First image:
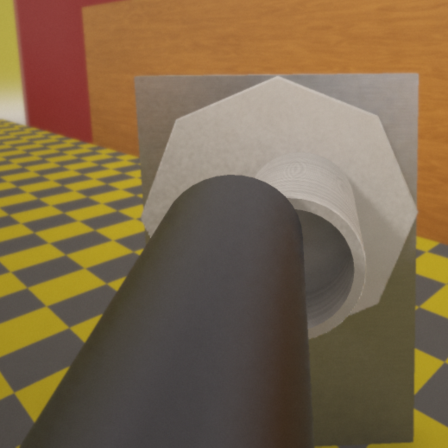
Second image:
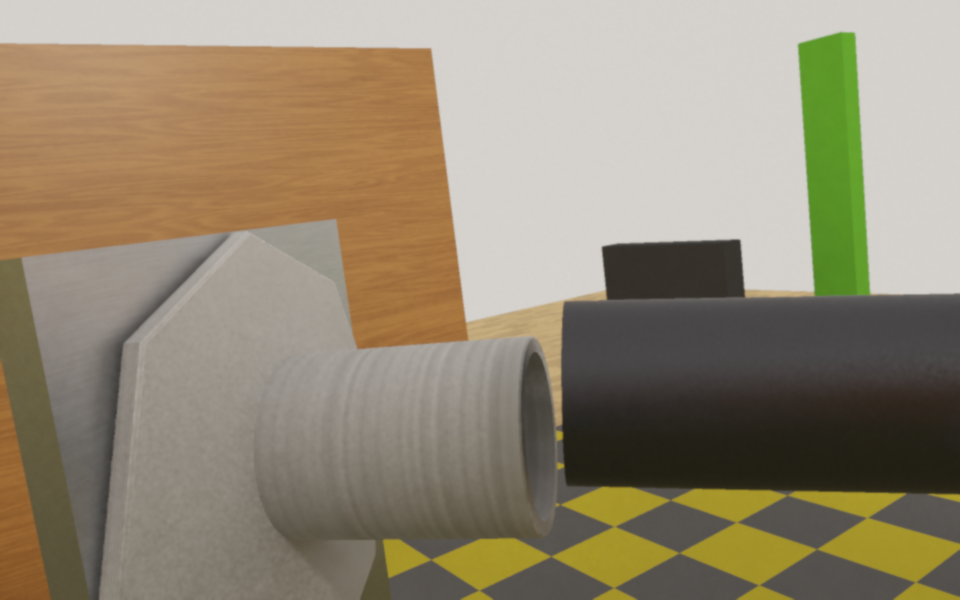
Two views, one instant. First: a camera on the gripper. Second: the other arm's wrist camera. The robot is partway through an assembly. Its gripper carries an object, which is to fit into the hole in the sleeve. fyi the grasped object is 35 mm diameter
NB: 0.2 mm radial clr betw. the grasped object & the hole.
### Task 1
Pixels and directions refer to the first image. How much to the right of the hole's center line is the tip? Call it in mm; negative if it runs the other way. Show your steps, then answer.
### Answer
Tip at [232, 241], hole at [289, 271]
Gap along the axis ≈ 8.3 mm
Pushed straight in, it lands at [239, 228]
Its miss has a component of 61.2 px to the left
Scale that way ≈ 3.7 px/mm
Offset = 61.2 / 3.7 = 16.5 mm
Answer: -16.5
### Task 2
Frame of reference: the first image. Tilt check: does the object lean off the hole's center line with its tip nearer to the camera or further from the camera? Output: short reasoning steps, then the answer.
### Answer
If it were straight, the object would be seen about 25° from end-on
It's seen about 28° from end-on
Its back end leans 28 - 25 = 3° further from the camera, so its tip points nearer to the camera
Answer: Nearer
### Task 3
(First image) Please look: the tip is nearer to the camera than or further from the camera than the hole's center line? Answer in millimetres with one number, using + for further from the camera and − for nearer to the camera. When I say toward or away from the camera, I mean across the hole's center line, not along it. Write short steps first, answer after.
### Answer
The first image: tip at [232, 241], hole at [289, 271]
The second image: tip at [566, 392], hole at [541, 434]
Let g be the gap along the axis, d the offset away from the first image's camera, and s the offset to the right in the first image
s ≈ -16.6 mm
In the first image it looks -5.2 mm out along the axis: 0.45 g + 0.89 d + 0.12 s = -5.2
In the second image it looks 5.3 mm out along the axis: 0.98 g + 0.18 s = 5.3
Solving: g = 8.5 mm, d = -7.9 mm
Answer: -7.9
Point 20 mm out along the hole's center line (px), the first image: [283, 312]
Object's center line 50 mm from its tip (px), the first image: [190, 404]
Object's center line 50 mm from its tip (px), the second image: [845, 392]
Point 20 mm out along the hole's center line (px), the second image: [636, 430]
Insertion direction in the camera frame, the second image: [-0.96, 0.09, 0.25]
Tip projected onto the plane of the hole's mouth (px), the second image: [523, 394]
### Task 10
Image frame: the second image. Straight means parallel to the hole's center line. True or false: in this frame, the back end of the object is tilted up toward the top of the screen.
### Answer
False
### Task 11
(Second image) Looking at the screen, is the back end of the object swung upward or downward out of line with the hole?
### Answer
downward
